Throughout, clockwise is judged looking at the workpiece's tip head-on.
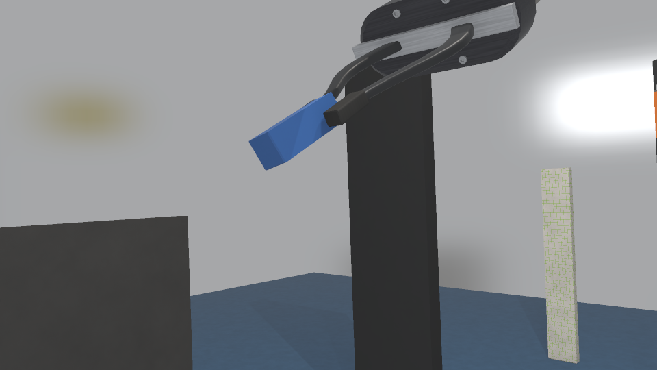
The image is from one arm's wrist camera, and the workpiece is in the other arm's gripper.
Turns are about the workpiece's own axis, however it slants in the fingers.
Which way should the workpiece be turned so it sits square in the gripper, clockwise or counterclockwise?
clockwise
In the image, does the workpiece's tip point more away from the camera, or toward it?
toward
